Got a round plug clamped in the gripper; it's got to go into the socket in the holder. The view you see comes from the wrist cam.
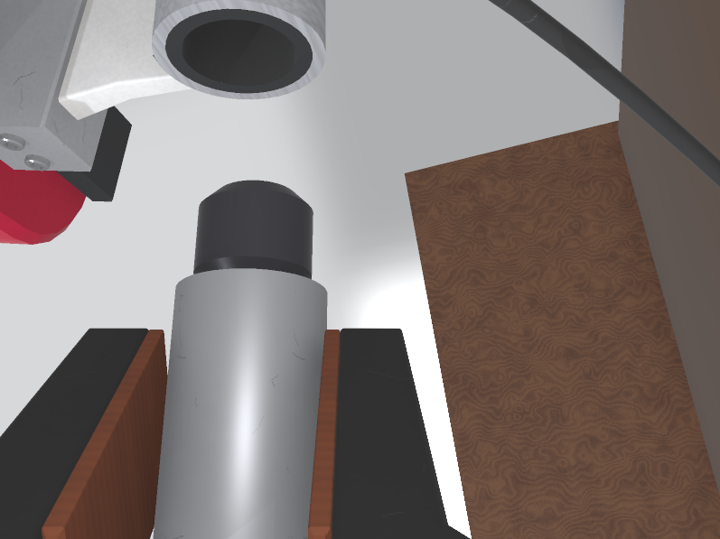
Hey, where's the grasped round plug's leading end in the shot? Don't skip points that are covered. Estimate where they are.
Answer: (257,196)
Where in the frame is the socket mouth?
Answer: (239,54)
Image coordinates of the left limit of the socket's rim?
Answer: (181,50)
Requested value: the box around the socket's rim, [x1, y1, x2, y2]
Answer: [181, 19, 296, 85]
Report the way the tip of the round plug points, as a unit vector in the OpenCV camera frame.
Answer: [0.00, -0.92, 0.39]
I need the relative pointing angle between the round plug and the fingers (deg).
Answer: 49.0°
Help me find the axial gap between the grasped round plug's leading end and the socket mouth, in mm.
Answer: 20 mm
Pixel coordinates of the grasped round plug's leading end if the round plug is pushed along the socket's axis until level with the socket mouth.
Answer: (262,75)
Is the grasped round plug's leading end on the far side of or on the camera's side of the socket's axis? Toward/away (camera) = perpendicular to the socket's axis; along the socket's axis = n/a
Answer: far side
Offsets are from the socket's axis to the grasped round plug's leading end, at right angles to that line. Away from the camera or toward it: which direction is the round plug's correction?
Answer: Toward the camera.
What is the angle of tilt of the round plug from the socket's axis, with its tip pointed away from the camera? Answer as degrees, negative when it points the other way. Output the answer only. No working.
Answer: -0.7
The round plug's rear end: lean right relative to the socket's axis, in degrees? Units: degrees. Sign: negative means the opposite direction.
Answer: -0.6
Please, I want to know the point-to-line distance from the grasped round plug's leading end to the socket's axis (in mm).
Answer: 6 mm
